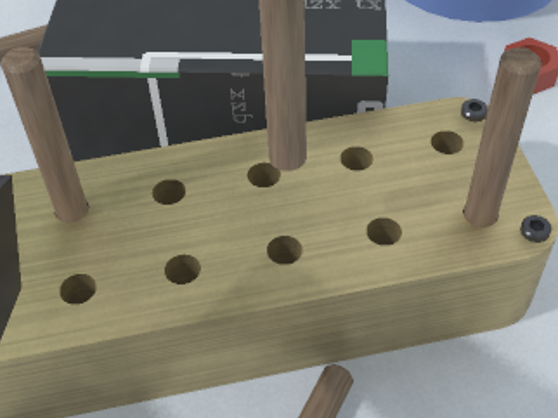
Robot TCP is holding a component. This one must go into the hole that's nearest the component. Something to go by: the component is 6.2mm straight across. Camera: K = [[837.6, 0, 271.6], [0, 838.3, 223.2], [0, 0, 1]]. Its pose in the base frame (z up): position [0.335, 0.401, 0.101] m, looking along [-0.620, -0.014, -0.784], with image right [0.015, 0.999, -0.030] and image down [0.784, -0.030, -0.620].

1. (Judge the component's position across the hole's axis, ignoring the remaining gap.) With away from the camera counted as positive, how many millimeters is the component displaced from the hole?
2.4 mm
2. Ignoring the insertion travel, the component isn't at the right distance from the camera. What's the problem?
It's too far from the camera.
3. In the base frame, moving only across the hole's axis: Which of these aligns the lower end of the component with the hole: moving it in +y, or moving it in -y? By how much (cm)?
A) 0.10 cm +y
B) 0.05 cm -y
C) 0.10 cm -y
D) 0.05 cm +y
C
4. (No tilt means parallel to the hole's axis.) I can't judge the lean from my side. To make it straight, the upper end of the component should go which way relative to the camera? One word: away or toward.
toward
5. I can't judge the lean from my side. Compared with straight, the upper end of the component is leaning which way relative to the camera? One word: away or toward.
away
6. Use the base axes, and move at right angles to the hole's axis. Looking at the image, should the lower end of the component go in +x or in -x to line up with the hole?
+x
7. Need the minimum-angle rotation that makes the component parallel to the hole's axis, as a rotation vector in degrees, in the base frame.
[-1, 2, 0]
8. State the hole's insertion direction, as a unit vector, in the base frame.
[0.00, 0.00, -1.00]
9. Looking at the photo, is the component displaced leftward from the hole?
No
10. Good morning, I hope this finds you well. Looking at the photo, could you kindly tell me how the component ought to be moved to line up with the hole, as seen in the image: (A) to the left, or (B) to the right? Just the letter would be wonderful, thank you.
A
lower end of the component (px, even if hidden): (287, 160)
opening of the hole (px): (284, 250)
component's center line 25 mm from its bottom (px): (283, 35)
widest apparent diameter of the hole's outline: 36 px
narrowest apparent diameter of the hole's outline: 29 px
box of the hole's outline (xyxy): [266, 235, 302, 264]
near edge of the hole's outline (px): (284, 264)
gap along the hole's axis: 2.14 cm
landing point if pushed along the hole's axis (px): (289, 239)
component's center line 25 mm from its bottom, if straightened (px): (285, 40)
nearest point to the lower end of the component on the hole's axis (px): (282, 171)
